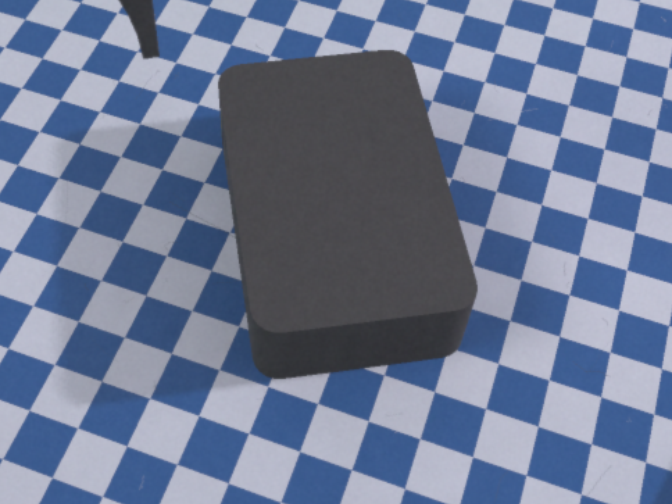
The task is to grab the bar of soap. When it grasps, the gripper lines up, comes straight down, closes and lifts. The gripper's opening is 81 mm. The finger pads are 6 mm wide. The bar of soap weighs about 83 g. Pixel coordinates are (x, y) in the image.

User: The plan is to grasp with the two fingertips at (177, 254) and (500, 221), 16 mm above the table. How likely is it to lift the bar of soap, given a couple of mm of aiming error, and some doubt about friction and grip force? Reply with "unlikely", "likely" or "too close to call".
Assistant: likely
